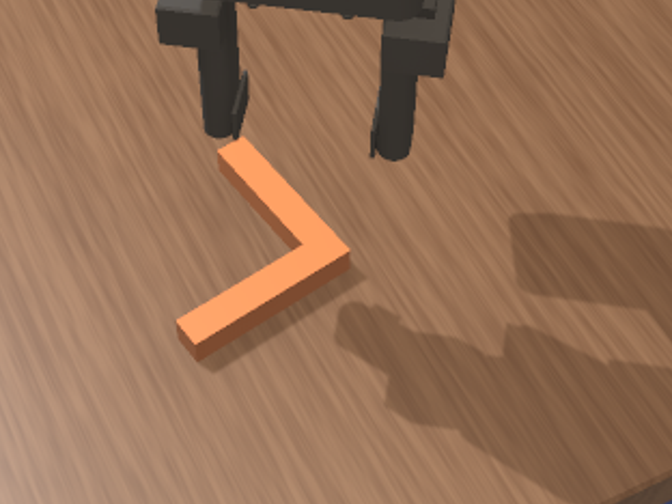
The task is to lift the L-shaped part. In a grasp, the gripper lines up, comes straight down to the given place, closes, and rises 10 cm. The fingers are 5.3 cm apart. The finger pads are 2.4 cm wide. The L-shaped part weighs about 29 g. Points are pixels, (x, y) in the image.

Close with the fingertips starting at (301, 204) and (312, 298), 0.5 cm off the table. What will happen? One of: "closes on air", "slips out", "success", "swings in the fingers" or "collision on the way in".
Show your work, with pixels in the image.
Way in: a finger hits the L-shaped part at (276, 192).
Answer: collision on the way in
